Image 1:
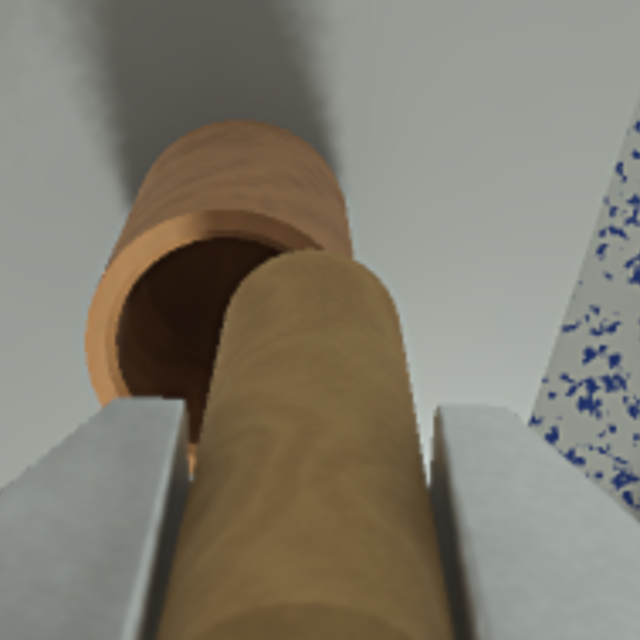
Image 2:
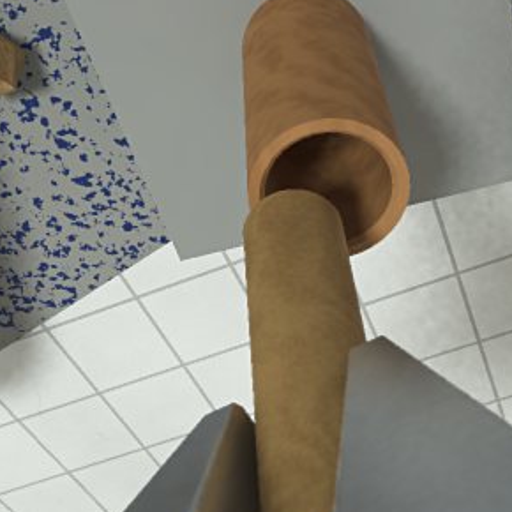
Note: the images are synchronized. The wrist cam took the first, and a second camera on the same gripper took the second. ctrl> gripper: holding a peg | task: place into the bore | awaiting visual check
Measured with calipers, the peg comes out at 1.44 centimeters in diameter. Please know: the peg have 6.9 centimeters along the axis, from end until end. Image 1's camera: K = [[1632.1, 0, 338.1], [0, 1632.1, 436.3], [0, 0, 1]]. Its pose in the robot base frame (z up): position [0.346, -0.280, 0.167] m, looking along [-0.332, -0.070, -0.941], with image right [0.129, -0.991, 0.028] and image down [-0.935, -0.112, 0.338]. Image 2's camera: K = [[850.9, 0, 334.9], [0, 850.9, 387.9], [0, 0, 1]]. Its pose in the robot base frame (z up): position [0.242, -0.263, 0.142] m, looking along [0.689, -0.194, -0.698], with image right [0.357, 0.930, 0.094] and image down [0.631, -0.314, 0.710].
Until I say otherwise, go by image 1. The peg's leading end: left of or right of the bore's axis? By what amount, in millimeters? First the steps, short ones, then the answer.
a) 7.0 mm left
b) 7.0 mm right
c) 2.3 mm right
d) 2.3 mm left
Tip at [312, 330], bore at [226, 348]
Gap along the axis ≈ 0.3 mm
Pushed straight in, it lands at [312, 329]
Its miss has a component of 85.2 px right
Scale that way ≈ 12.2 px/mm
Offset = 85.2 / 12.2 = 7.0 mm
Final answer: b
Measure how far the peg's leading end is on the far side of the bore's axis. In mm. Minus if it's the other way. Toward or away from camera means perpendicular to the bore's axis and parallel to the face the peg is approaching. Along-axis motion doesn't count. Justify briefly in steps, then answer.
Image 1: tip at [312, 330], bore at [226, 348]
Image 2: tip at [292, 225], bore at [329, 194]
Let g be the gap along the axis, d the offset away from image 1's camera, and s the offset to the right in image 1
s ≈ 7.0 mm
In image 1 it looks -2.4 mm out along the axis: 0.29 g + 0.95 d - 0.09 s = -2.4
In image 2 it looks 3.5 mm out along the axis: 0.54 g - 0.8 d + 0.26 s = 3.5
Solving: g = 0.2 mm, d = -1.9 mm
Final answer: -1.9
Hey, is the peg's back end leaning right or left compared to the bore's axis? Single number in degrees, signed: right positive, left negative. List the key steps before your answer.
Tip at [312, 330]
50 mm back along its center line: [307, 587]
If it were straight, that would be at [325, 590]
The difference has a component of 18.1 px left
At about 18.89 px/mm, that's 18.1 / 18.89 = 1.0 mm
Its back end leans asin(1.0 / 50) = 1° that way, so its tip points right
Final answer: -1
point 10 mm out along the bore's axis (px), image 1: [221, 385]
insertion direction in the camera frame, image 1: [-0.03, -0.34, 0.94]
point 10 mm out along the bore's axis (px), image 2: [336, 235]
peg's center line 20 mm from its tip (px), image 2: [304, 313]
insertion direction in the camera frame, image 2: [-0.09, -0.71, 0.70]
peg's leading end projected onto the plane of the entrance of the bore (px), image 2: [292, 224]
